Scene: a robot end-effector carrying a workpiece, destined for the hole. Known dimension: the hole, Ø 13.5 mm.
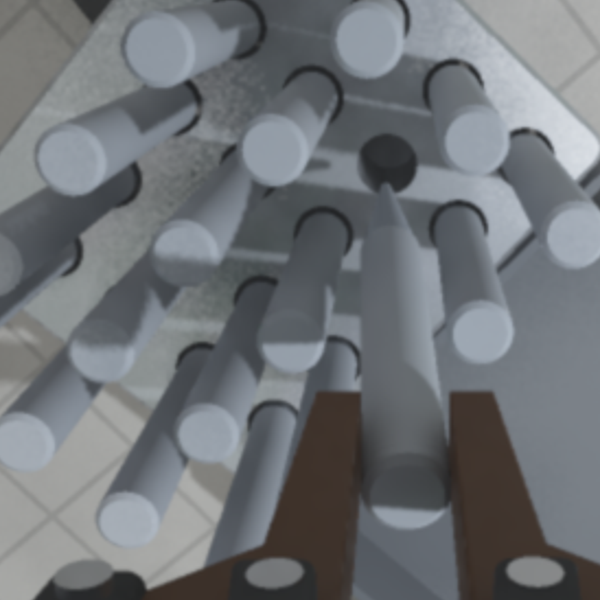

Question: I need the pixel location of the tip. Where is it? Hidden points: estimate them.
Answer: (385, 187)
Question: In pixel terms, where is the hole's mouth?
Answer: (387, 164)
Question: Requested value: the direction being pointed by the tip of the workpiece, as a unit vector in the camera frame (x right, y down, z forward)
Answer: [-0.06, -0.47, 0.88]
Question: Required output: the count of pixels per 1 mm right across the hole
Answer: 4.5
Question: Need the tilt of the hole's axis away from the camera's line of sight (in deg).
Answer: 9
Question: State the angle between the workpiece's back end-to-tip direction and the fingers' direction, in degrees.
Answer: 8
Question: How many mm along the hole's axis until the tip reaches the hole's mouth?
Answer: Unclear from nearly end-on: probably 0 to 22 mm. A look from the side would settle it.
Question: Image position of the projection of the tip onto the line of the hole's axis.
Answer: (385, 177)
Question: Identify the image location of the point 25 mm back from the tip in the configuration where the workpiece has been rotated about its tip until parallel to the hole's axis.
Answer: (383, 212)
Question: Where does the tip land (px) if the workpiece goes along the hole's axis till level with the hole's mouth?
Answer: (387, 173)
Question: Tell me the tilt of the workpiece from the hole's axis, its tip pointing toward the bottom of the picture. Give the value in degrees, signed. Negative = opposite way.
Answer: -8
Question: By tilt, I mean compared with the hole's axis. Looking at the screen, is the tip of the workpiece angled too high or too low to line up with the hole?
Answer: Too high
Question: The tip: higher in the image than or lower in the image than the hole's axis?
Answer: lower
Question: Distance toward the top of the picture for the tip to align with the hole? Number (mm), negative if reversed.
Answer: +2.0
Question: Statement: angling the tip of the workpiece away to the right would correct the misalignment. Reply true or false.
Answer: true
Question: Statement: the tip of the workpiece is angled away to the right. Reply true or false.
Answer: false
